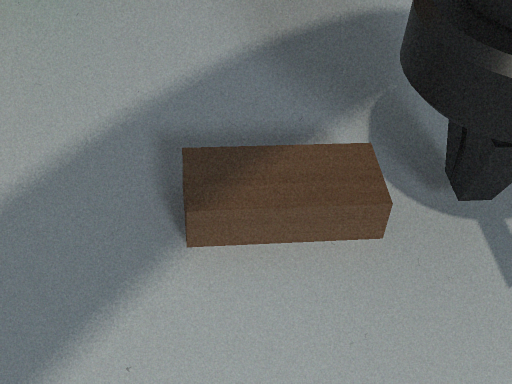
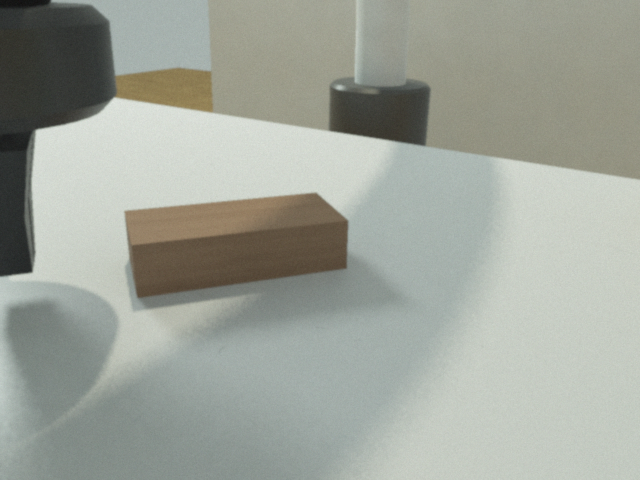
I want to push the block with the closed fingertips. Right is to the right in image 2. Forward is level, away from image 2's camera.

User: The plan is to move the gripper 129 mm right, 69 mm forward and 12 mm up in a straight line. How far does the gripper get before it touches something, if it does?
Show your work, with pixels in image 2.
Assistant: Path of the gripper's tip: (12, 266) to (381, 180)
Height above the table: 9 mm to 21 mm
After 31 mm, a finger hits the block at (127, 223).
Answer: About 31 mm
